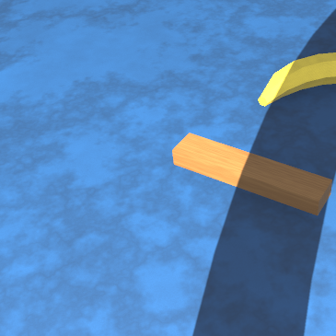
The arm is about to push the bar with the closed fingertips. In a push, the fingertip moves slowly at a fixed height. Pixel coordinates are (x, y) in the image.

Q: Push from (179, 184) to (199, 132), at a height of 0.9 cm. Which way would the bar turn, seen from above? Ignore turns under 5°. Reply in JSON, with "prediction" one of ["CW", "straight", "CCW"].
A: {"prediction": "CW"}
